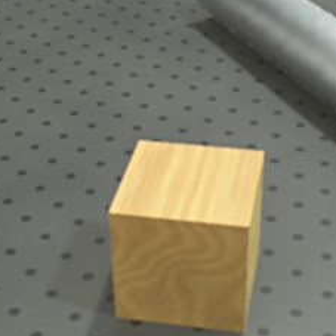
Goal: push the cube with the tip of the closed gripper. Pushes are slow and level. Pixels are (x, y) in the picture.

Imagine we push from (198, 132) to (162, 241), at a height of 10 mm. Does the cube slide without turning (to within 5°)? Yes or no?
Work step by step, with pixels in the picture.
In the picture, it goes mostly down.
The center of mass is at (190, 233). Projected to the push's height, it's at (190, 250).
The push's line passes left of the center of mass.
Pushing down, left of the center of mass, turns it counterclockwise.
Answer: No
